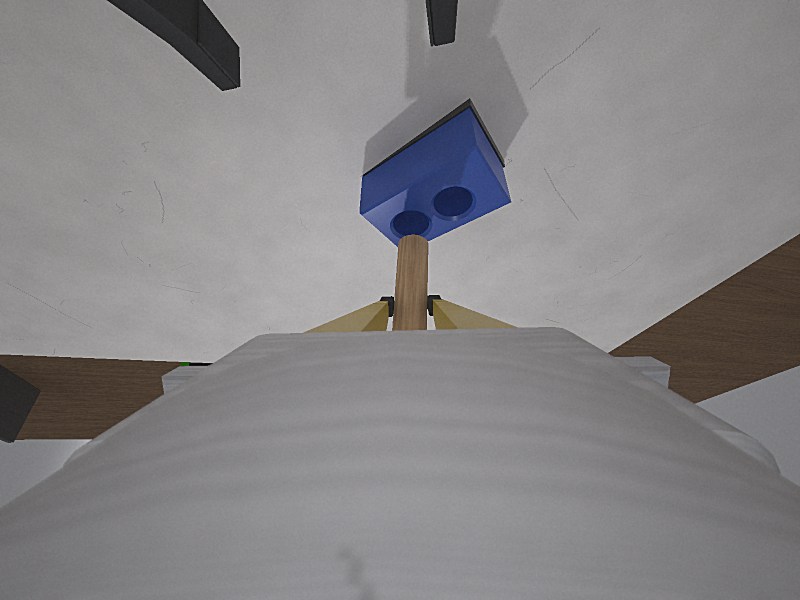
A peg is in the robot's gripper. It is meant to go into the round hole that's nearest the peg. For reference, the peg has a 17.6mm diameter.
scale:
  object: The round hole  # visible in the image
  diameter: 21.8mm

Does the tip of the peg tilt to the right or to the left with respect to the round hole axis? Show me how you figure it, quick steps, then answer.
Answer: Tip at (413, 244)
50 mm back along its center line: (409, 321)
If it were straight, that would be at (415, 319)
The difference has a component of 6.0 px to the left
At about 1.96 px/mm, that's 6.0 / 1.96 = 3.1 mm
Its tail end leans asin(3.1 / 50) = 4° that way, so its tip points to the right
=> Right
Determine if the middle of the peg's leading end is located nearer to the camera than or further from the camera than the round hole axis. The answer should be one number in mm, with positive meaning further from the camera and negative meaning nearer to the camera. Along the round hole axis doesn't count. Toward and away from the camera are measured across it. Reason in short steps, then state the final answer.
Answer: Tip at (413, 244), round hole at (411, 226)
Gap along the axis ≈ 11.6 mm
Pushed straight in, it lands at (412, 229)
Its miss has a component of 3.9 px further from the camera
Scale that way ≈ 1.18 px/mm
Offset = 3.9 / 1.18 = 3.3 mm
=> 3.3
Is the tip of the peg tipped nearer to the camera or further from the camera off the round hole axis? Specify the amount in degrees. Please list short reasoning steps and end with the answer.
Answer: If it were straight, the peg would be seen about 49° from end-on
It's seen about 51° from end-on
Its tail end leans 51 - 49 = 2° further from the camera, so its tip points nearer to the camera
=> 2 deg nearer
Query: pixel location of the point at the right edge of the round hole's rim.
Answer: (429, 225)
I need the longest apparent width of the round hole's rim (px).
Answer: 37
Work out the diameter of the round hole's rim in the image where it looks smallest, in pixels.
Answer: 26
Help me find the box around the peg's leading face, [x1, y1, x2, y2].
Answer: [398, 234, 428, 253]
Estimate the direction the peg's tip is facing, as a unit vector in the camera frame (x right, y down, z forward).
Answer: [0.05, -0.87, 0.50]
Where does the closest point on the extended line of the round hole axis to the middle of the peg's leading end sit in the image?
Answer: (411, 240)
